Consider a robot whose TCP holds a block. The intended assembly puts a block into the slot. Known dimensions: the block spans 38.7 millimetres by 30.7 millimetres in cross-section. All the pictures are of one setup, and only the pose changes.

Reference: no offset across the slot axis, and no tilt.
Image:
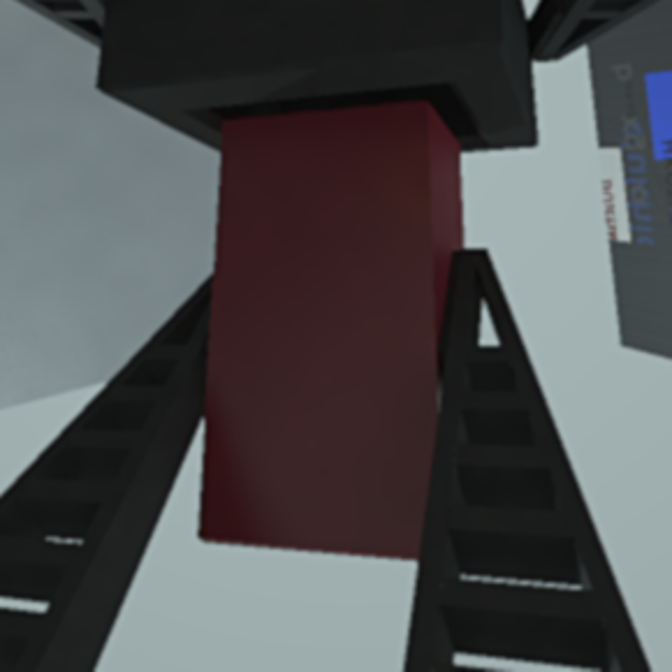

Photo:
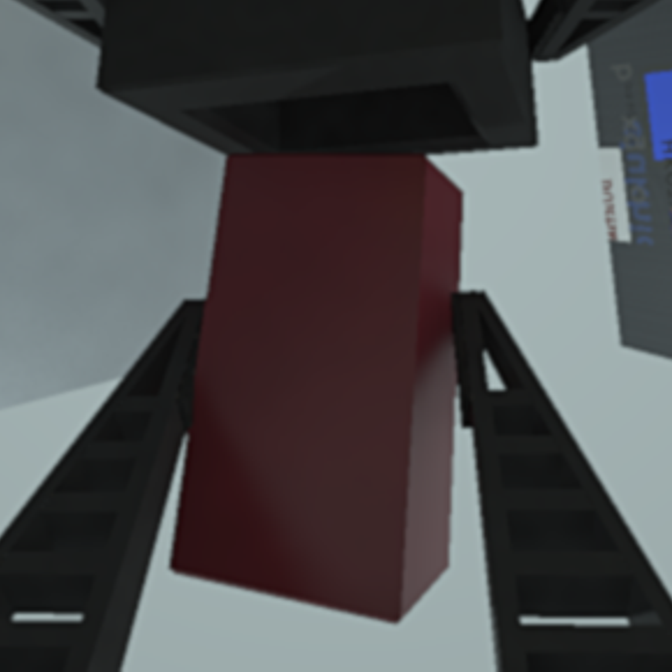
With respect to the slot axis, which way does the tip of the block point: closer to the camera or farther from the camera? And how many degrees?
closer, 1.3°

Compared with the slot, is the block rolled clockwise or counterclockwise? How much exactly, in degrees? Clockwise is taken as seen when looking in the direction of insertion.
counterclockwise, 1.7°

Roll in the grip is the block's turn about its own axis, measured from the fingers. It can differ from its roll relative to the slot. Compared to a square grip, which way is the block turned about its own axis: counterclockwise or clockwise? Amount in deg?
counterclockwise, 14.1°

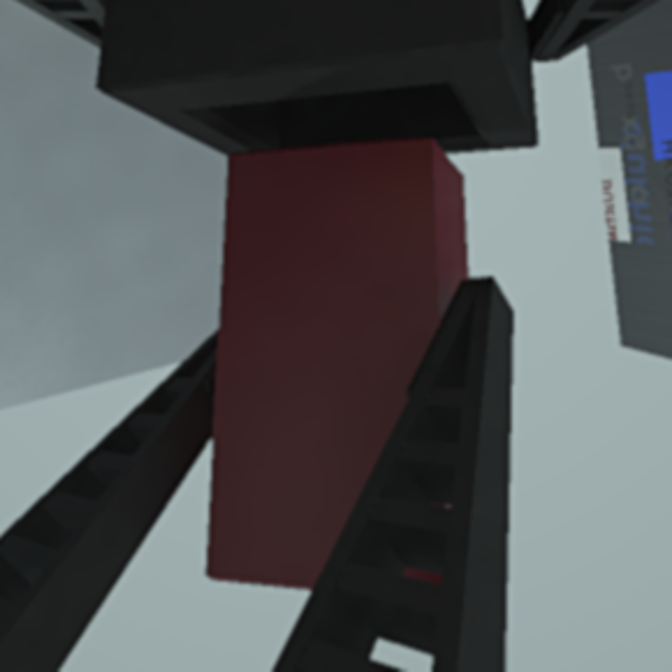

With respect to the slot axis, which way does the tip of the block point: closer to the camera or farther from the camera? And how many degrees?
closer, 0.3°

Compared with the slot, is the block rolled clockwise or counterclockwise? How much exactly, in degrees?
0.0°

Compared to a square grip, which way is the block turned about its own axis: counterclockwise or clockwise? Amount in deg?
clockwise, 23.9°

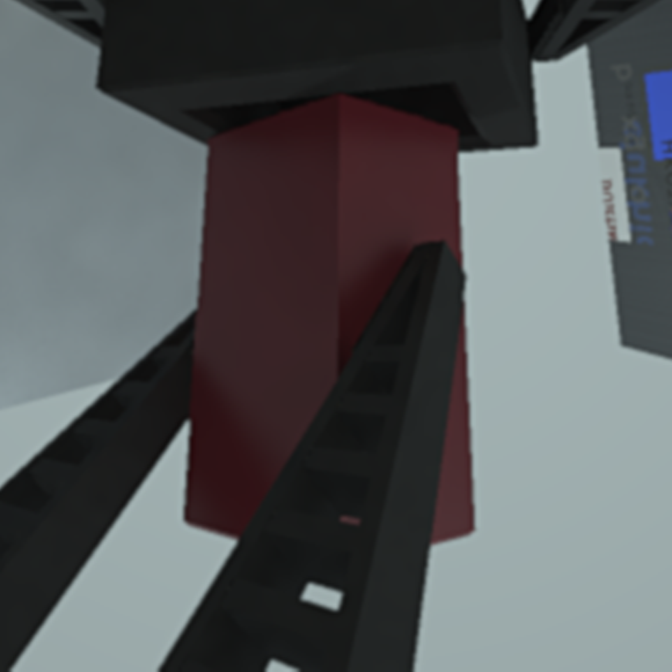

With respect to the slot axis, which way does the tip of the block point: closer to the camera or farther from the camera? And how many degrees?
0.0°

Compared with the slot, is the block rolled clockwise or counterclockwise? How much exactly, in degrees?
counterclockwise, 28.2°

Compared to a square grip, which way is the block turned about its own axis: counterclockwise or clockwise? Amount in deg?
counterclockwise, 2.6°

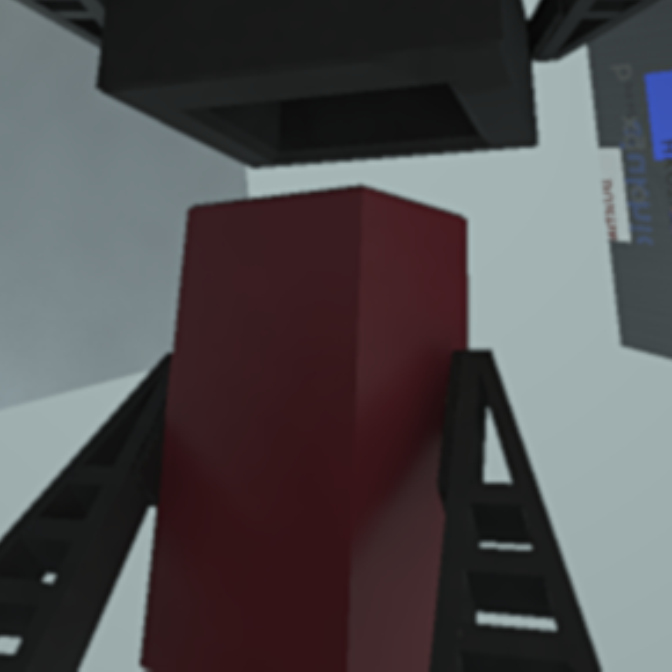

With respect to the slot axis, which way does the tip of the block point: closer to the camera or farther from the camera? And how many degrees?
closer, 0.4°

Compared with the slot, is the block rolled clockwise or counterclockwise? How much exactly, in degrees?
counterclockwise, 19.7°

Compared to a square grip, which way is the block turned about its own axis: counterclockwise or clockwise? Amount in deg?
counterclockwise, 19.7°

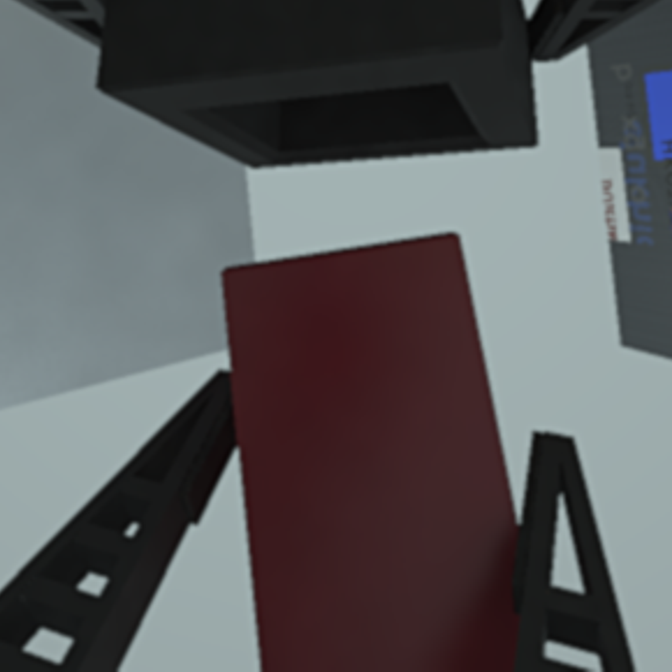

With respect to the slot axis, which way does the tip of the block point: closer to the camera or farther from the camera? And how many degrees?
closer, 0.3°

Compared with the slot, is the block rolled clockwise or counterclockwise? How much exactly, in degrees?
clockwise, 19.6°

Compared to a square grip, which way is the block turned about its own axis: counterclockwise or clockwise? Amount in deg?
clockwise, 20.3°

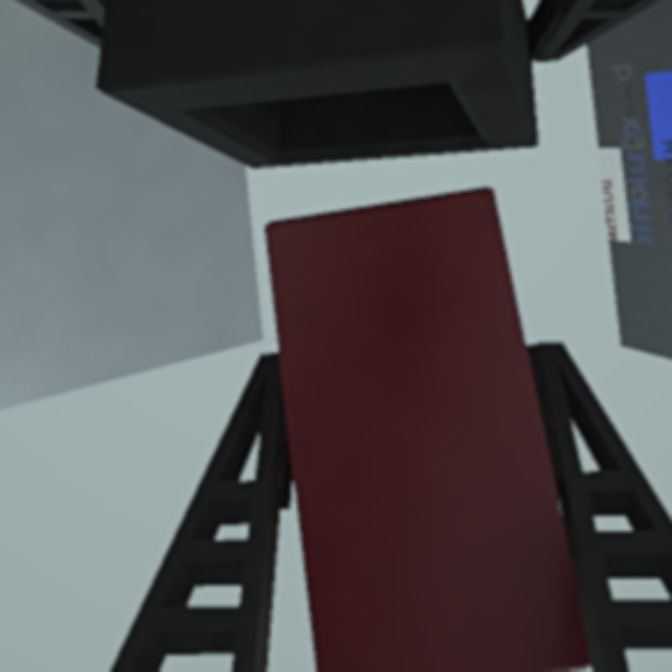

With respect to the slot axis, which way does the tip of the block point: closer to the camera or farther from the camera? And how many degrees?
closer, 2.4°

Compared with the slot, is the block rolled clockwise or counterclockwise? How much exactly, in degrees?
clockwise, 14.4°

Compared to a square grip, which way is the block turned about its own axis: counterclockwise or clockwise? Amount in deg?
clockwise, 1.0°
